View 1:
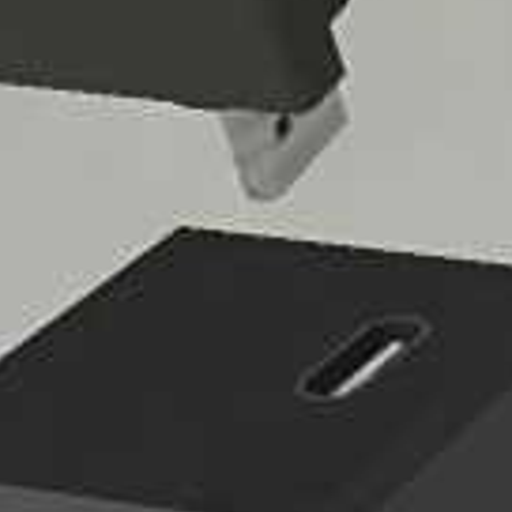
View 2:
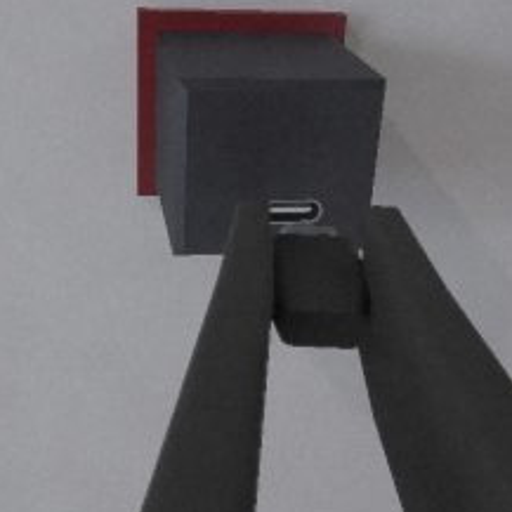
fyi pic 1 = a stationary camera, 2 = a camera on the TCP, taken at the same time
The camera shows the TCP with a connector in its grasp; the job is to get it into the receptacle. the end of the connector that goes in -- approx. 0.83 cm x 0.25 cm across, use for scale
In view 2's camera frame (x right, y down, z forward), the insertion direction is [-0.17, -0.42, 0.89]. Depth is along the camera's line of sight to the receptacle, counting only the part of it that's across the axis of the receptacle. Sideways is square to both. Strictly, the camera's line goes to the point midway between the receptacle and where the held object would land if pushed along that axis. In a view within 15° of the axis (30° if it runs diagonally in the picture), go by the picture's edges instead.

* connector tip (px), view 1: (297, 158)
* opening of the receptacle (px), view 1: (364, 357)
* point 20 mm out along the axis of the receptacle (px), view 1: (297, 5)
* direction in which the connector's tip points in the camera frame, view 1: [0.12, 0.76, 0.64]
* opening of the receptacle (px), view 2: (292, 211)
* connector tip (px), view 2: (308, 232)
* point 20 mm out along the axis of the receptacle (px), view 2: (324, 267)
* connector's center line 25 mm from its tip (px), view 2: (321, 317)
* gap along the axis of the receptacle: 11.5 mm
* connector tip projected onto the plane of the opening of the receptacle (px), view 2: (290, 203)
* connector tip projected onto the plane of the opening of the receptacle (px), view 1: (336, 357)
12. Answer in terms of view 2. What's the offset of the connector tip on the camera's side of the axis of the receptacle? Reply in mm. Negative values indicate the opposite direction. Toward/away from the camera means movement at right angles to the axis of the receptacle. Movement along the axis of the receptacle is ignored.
+1.5
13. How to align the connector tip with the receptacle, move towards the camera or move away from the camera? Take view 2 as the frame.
away
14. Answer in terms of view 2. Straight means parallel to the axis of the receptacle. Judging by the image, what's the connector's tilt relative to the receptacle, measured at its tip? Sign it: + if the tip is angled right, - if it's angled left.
9°
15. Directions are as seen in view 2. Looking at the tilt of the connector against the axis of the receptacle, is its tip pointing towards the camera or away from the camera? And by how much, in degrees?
away, 5°
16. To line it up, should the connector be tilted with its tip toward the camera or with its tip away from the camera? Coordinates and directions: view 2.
Tilt it 5° with its tip toward the camera.
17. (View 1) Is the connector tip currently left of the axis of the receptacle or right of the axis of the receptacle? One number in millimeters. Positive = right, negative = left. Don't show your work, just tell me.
-1.4
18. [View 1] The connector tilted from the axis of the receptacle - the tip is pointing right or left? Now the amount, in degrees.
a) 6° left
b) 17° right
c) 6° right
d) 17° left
c
